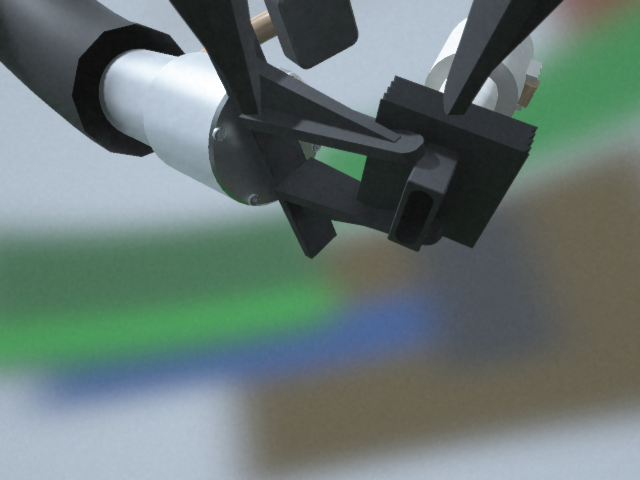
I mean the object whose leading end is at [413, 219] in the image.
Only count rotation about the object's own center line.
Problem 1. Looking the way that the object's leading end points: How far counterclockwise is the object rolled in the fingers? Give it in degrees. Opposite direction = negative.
25
